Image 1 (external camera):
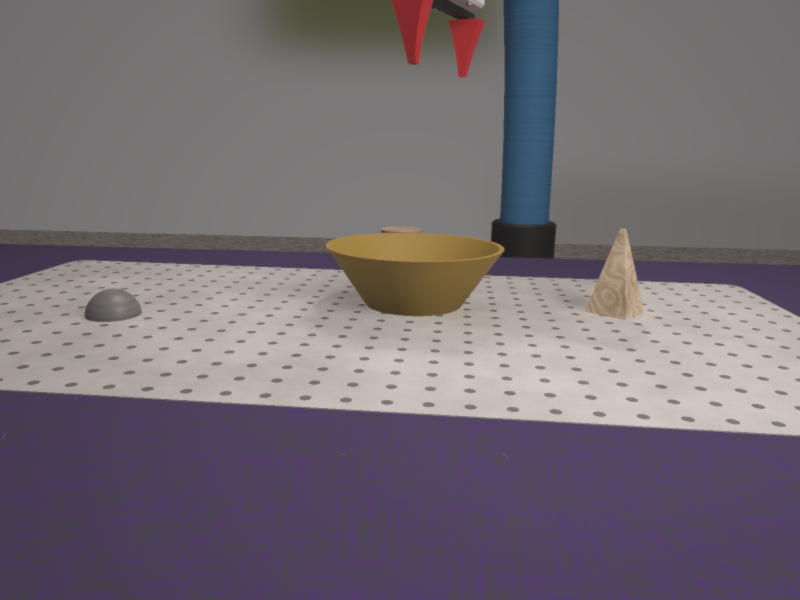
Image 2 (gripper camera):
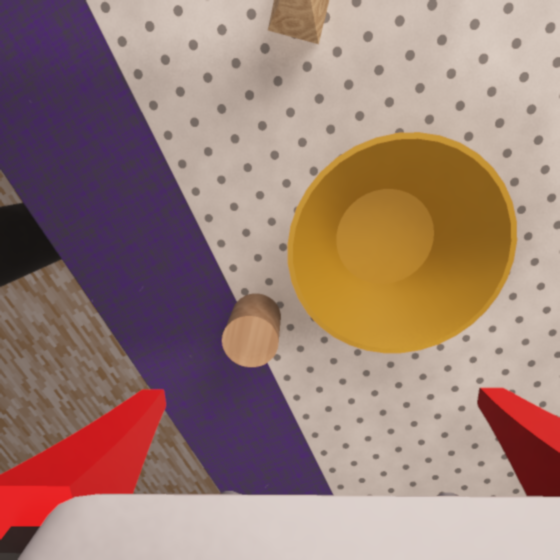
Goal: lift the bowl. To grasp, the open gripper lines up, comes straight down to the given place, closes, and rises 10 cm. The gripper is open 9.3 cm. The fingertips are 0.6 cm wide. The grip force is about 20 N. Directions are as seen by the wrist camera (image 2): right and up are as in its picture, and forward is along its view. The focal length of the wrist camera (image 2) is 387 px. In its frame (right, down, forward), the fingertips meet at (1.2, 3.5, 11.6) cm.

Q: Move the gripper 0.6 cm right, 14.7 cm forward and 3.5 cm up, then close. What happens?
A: It swings in the fingers, since they grip too far from its center of mass.

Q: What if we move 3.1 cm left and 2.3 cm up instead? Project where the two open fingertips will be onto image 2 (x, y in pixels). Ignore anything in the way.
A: (61, 321) and (370, 317)

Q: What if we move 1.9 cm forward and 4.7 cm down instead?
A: (181, 512) and (449, 515)

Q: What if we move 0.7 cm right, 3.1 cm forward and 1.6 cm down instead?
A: (207, 412) and (453, 411)

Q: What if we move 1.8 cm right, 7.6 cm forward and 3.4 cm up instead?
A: (245, 283) and (434, 280)

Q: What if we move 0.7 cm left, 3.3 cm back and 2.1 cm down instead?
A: (87, 538) and (523, 544)

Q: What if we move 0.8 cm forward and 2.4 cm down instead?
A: (172, 464) and (464, 464)

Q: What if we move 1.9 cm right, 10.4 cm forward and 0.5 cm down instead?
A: (252, 351) and (416, 349)
